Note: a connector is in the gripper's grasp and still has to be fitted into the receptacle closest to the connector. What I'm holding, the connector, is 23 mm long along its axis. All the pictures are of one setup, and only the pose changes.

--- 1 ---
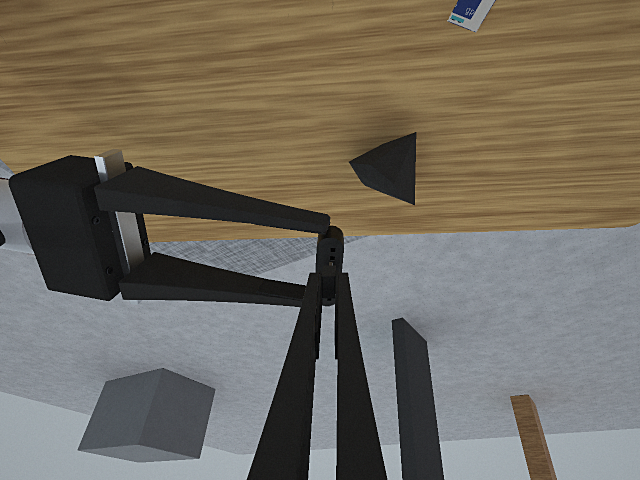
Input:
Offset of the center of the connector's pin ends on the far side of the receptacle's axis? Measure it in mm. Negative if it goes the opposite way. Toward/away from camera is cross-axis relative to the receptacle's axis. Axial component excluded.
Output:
1.0
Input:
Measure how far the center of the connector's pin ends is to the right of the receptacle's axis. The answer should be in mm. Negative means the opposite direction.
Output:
-0.8
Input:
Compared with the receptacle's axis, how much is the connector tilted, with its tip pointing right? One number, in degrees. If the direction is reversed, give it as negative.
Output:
2
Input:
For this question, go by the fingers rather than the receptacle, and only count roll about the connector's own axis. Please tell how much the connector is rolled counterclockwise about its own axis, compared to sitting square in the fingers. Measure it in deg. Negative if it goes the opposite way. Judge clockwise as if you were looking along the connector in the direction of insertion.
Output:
0
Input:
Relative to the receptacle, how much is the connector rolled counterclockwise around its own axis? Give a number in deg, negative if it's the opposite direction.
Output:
5
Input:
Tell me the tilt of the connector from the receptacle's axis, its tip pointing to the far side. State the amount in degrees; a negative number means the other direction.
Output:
11
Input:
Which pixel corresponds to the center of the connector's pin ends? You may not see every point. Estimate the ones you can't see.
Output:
[330, 267]
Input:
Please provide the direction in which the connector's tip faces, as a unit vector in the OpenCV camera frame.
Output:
[0.06, -0.30, 0.95]

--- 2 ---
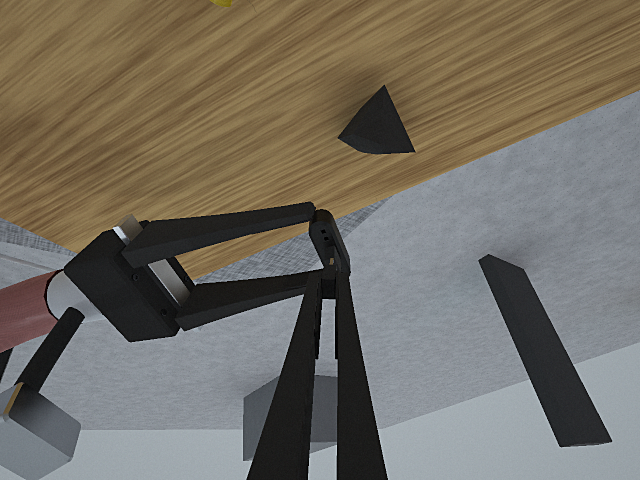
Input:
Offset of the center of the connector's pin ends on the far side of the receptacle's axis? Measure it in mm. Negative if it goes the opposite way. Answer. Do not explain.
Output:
-1.6
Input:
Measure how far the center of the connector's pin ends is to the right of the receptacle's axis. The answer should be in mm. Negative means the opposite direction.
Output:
4.0
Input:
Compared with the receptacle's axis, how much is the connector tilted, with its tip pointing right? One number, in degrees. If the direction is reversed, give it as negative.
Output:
5
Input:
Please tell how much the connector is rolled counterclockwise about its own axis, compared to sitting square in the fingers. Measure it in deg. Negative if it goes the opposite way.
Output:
0
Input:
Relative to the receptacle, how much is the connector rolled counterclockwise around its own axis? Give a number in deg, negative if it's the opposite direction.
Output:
-19
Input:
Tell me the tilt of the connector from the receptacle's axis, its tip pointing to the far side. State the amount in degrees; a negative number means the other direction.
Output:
7
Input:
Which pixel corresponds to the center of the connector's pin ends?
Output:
[332, 263]
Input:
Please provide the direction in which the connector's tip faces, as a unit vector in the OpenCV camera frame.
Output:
[0.09, -0.43, 0.90]

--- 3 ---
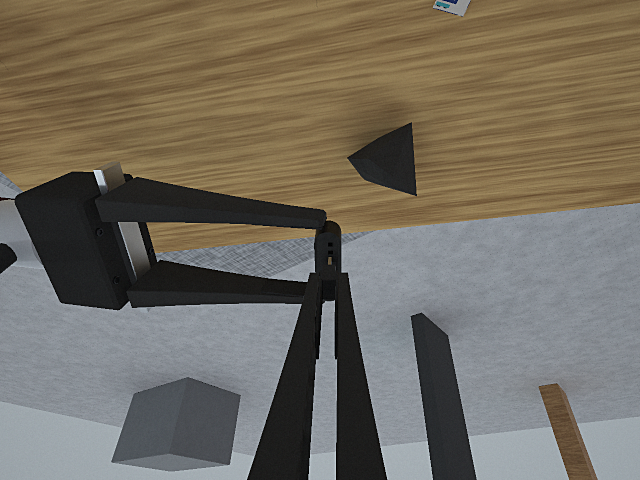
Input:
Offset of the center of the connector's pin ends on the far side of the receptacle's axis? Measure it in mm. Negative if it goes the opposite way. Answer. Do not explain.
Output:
0.0
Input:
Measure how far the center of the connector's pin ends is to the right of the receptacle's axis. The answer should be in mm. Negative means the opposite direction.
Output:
0.0
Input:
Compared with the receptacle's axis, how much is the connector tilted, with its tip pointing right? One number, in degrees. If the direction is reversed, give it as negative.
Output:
0
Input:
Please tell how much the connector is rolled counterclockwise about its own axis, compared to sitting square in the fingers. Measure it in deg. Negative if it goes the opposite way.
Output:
0
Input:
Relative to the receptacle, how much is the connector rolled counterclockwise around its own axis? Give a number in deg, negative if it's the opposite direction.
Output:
0
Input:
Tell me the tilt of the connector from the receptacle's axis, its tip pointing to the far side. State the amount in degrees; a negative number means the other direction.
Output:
0
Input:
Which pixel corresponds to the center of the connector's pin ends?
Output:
[330, 262]
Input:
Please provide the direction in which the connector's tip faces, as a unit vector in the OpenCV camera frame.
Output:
[0.04, -0.48, 0.88]

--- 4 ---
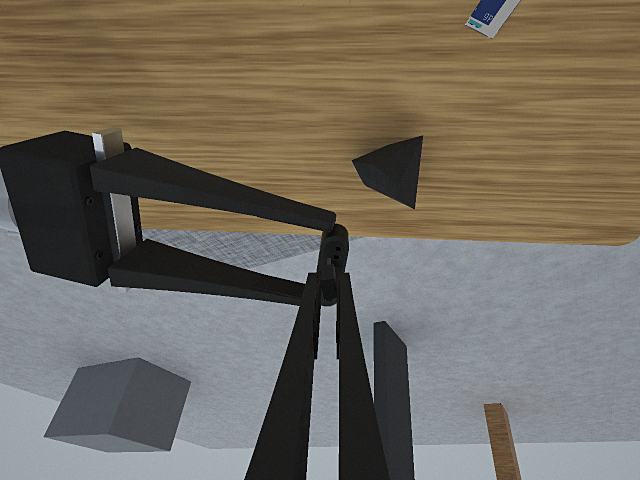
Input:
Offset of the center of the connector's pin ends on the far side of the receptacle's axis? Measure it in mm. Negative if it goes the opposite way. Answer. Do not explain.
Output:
2.5
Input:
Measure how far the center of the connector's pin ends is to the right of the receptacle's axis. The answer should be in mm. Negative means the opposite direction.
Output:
-3.7
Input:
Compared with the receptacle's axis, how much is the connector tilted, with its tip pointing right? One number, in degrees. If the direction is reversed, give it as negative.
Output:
0
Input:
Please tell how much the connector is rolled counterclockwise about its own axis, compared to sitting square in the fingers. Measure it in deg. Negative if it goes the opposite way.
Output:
8
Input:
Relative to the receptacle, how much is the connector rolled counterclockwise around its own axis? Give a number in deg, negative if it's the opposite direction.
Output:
17
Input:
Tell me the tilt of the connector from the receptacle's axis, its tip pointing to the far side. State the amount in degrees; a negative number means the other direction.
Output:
3
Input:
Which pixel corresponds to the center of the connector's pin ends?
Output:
[329, 263]
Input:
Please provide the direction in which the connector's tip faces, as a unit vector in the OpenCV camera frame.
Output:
[0.03, -0.44, 0.90]

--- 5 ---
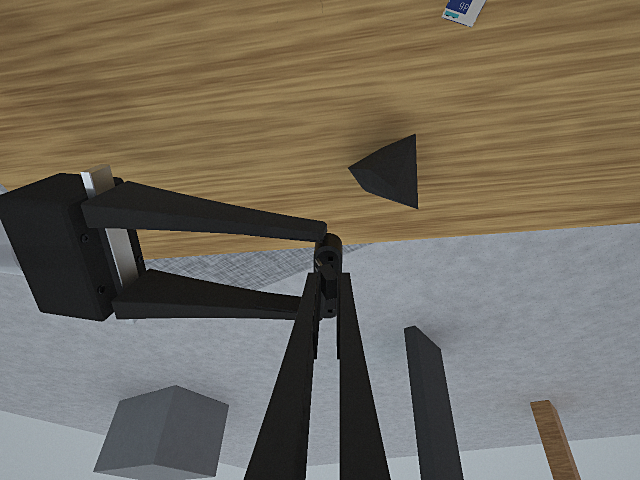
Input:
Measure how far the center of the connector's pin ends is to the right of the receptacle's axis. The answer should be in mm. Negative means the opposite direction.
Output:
-7.0
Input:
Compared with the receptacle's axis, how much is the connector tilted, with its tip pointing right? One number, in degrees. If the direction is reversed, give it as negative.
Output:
-21
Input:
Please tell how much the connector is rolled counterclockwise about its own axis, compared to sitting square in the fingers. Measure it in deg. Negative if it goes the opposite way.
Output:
0
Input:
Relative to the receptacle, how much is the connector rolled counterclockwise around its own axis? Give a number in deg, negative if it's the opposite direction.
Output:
2
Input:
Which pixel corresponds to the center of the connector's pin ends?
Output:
[316, 263]
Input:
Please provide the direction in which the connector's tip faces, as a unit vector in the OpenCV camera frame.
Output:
[-0.33, -0.44, 0.83]
